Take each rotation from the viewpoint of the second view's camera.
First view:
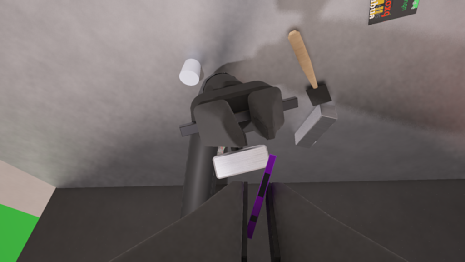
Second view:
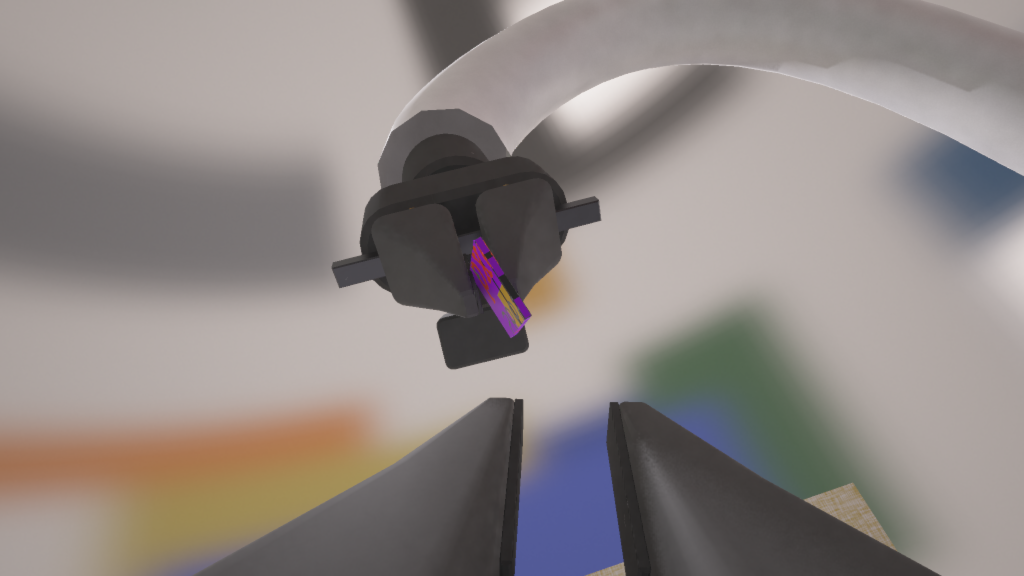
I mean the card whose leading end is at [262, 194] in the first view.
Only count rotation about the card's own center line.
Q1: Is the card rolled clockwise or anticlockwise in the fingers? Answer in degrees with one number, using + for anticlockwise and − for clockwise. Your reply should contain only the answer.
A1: 17

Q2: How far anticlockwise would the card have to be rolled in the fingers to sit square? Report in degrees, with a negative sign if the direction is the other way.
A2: -17
